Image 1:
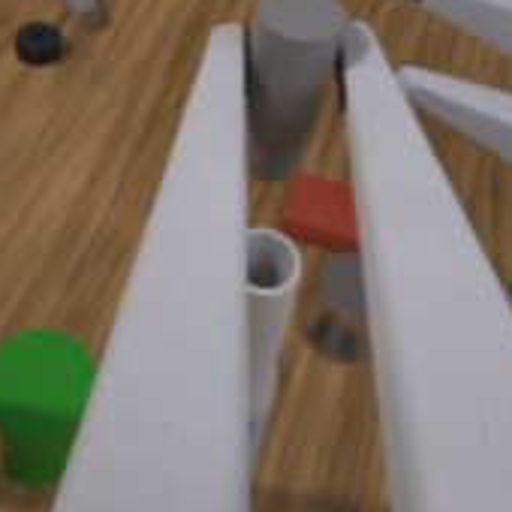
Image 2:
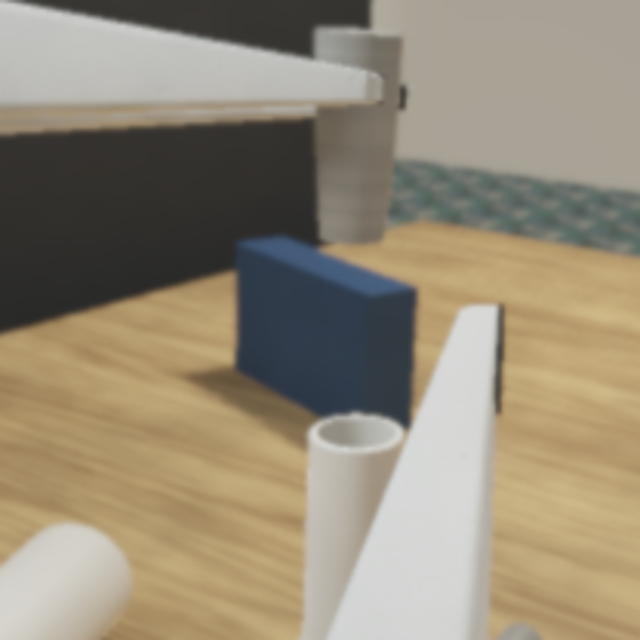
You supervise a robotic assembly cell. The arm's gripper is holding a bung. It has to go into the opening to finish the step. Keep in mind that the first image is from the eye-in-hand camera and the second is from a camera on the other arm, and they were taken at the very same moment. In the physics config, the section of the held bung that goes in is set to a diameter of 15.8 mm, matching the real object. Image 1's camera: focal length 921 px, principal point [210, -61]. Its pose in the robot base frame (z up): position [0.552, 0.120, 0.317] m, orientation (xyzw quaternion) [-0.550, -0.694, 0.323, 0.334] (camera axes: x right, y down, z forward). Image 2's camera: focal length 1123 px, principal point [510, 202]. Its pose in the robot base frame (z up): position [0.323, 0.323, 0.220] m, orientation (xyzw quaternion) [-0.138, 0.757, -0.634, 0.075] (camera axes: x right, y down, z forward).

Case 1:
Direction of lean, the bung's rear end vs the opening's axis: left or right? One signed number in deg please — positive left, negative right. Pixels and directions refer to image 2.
0
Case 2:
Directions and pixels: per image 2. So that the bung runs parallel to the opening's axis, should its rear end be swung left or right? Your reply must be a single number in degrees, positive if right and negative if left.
0
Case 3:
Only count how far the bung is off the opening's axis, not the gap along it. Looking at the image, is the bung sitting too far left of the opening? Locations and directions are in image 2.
Yes
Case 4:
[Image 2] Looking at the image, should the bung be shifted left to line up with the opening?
No
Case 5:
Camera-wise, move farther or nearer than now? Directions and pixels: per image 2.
Nearer
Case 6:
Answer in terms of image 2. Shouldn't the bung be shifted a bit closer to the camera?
Yes
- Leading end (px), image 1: [269, 158]
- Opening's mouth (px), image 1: [263, 259]
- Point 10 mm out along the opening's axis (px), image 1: [269, 233]
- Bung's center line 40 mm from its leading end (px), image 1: [301, 13]
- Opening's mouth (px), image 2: [356, 432]
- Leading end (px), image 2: [352, 237]
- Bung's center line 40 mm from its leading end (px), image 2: [360, 34]
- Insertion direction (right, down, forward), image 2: [-0.06, 0.98, 0.18]
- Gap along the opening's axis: 39 mm
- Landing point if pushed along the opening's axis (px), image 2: [345, 422]
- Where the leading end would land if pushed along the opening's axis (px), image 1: [245, 271]
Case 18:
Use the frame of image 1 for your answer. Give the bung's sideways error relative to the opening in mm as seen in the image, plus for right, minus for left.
-3 mm
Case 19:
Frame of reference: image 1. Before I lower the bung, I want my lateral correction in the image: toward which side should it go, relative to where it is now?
The right.
